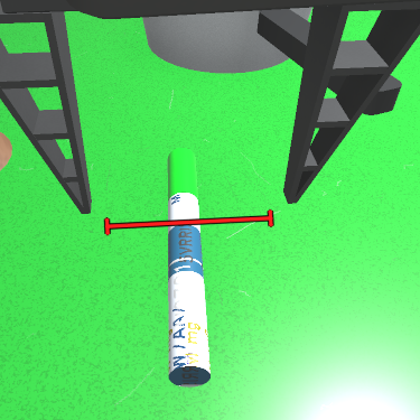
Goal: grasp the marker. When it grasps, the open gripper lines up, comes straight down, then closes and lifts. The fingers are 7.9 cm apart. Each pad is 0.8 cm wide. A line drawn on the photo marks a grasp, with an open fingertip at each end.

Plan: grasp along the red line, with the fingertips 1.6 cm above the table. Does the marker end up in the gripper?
No.
